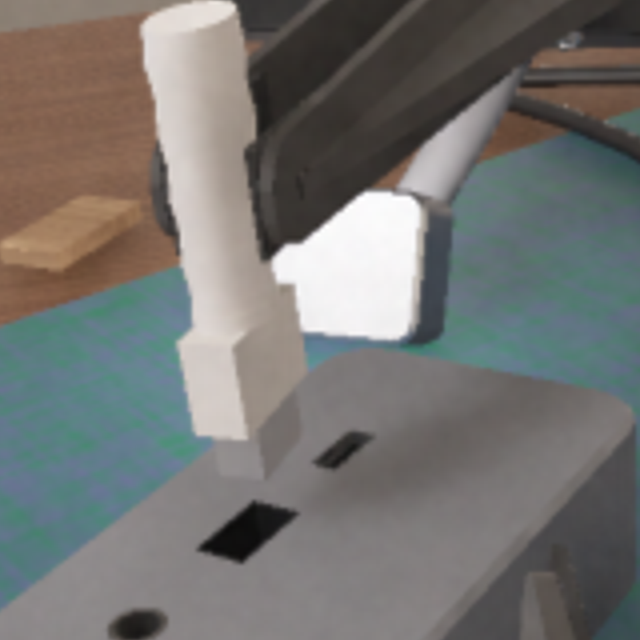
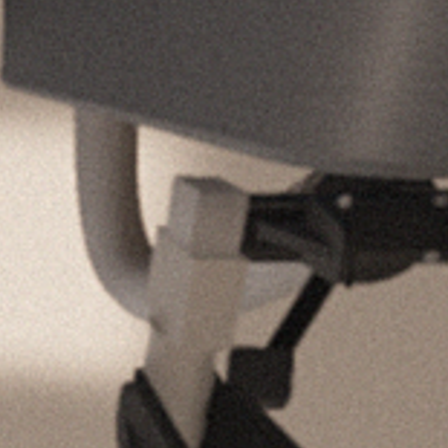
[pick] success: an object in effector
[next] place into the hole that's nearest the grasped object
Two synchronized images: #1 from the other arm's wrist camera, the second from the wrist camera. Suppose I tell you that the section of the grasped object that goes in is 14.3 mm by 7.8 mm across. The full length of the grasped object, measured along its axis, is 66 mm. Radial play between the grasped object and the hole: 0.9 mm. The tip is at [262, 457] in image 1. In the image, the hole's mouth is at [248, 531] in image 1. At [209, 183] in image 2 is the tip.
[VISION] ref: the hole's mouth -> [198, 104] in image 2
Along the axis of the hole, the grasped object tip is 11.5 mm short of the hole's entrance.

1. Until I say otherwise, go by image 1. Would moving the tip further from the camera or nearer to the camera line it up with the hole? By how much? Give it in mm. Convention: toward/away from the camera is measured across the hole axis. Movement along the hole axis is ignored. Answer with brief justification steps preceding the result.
Image 1: tip at [262, 457], hole at [248, 531]
Image 2: tip at [209, 183], hole at [198, 104]
Let g be the gap along the axis, d the offset away from image 1's camera, and s the offset to the right in image 1
s ≈ 4.1 mm
In image 1 it looks 11.0 mm out along the axis: 0.85 g + 0.53 d - 0.01 s = 11.0
In image 2 it looks 11.7 mm out along the axis: 1.0 g + 0.08 d + 0.02 s = 11.7
Solving: g = 11.4 mm, d = 2.5 mm
Answer: 2.5 mm nearer

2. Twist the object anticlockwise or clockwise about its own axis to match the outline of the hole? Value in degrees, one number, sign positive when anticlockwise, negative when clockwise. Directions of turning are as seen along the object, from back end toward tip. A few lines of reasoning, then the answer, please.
Across its tip, its midline runs from [241, 454] to [283, 459]
Matched to the hole, that would run from [243, 452] to [281, 462]
So it's rolled about 11° anticlockwise
Answer: -11

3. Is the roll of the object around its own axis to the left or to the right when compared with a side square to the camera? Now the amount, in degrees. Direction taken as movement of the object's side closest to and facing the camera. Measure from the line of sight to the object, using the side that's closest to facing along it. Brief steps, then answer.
Across its tip, its midline runs from [241, 454] to [283, 459]
Square to the camera, that would run from [238, 461] to [285, 453]
So it's rolled about 30° to the left
Answer: 30 deg left
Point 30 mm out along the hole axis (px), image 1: [218, 360]
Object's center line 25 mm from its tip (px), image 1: [237, 309]
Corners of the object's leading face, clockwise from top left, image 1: [259, 433], [301, 438], [265, 482], [222, 476]
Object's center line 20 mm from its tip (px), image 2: [189, 300]
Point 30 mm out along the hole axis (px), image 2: [170, 285]
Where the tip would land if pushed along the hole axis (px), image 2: [222, 107]
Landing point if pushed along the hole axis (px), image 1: [272, 519]

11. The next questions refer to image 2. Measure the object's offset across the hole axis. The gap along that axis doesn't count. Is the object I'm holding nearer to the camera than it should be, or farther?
It's nearer than it should be.

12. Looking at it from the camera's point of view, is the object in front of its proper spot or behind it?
front
